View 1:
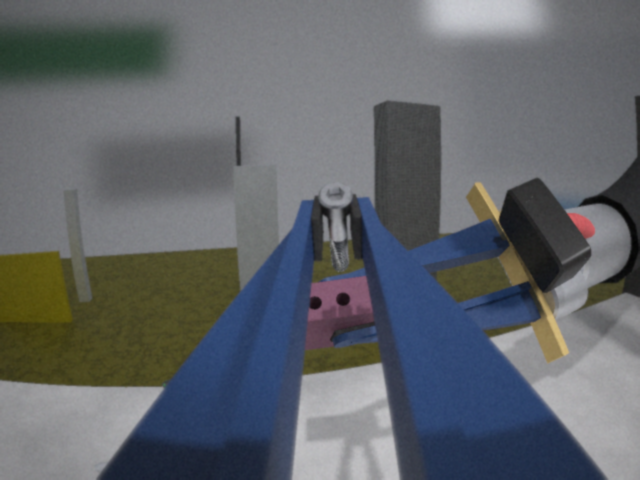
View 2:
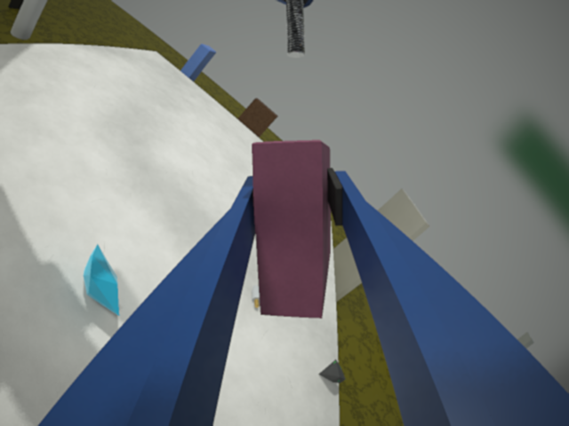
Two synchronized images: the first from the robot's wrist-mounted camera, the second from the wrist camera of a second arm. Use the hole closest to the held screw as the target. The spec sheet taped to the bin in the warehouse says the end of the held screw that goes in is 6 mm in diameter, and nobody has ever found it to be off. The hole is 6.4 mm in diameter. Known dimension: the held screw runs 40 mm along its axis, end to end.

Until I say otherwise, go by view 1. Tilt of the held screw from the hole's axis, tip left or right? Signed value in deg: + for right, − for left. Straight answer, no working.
1
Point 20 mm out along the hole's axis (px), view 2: (292, 82)
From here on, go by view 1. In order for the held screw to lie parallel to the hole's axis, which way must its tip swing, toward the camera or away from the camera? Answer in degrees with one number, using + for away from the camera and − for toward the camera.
1
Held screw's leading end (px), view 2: (296, 55)
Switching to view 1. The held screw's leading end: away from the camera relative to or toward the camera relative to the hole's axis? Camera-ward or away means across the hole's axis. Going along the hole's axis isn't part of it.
Away
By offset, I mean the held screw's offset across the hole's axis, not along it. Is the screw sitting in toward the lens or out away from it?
out
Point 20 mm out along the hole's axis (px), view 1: (342, 279)
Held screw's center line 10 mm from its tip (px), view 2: (295, 28)
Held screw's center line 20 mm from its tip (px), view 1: (338, 234)
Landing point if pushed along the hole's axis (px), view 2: (299, 143)
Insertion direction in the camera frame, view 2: [0.03, 0.98, 0.18]
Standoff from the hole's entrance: 30 mm
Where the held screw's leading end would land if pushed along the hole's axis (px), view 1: (341, 296)
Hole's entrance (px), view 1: (343, 299)
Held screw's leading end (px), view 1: (340, 264)
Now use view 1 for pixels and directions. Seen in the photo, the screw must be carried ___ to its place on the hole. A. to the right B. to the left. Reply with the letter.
A
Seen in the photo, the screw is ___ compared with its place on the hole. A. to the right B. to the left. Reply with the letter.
B
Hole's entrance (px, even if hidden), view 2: (294, 143)
